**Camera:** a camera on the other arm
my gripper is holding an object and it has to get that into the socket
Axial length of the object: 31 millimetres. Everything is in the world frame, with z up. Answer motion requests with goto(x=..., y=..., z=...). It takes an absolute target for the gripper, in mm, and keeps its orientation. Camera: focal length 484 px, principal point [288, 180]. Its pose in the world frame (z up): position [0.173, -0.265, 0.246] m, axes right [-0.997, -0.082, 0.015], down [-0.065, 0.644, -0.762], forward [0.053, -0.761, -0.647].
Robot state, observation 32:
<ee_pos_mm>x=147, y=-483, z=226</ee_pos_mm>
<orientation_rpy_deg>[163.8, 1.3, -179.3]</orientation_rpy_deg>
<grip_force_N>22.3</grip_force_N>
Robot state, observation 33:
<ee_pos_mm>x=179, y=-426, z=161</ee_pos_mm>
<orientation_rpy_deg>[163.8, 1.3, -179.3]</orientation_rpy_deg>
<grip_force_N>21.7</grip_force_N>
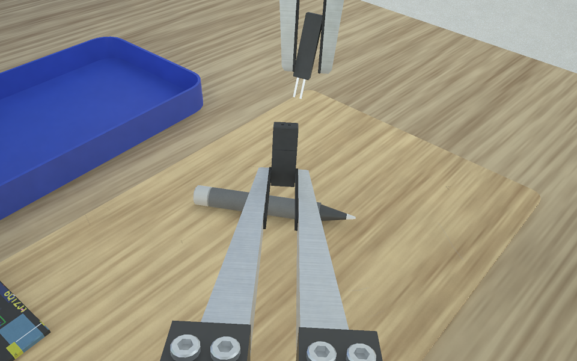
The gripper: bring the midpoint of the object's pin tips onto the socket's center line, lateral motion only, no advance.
goto(x=182, y=-420, z=163)
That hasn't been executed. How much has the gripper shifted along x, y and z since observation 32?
x=32, y=57, z=-65
